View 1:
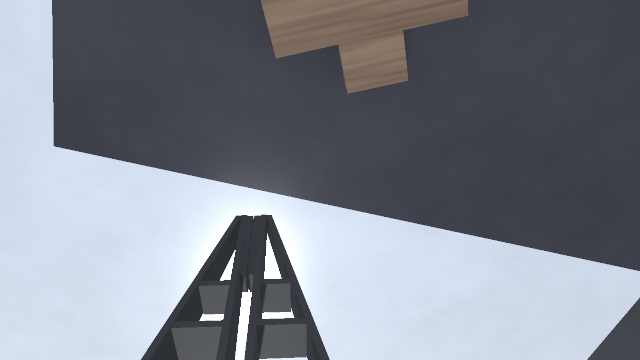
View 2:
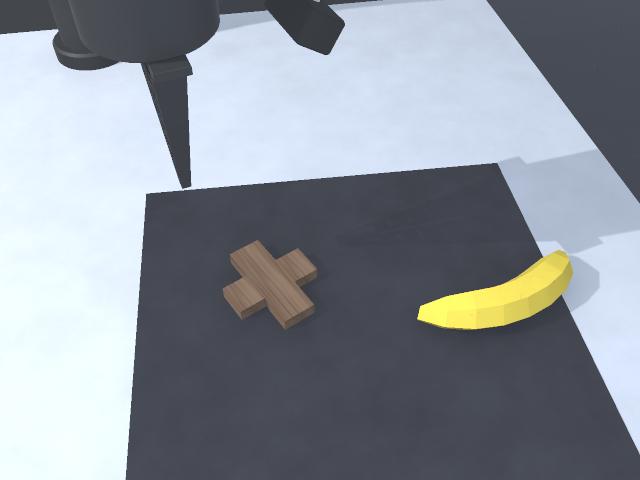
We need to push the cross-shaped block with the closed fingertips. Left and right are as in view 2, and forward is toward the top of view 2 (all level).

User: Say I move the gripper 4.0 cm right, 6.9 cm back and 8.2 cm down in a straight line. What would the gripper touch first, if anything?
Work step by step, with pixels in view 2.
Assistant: Path of the gripper's tip: (185, 183) to (239, 321)
Height above the table: 10.1 cm to 1.9 cm
Nothing is in the way.
Answer: Nothing
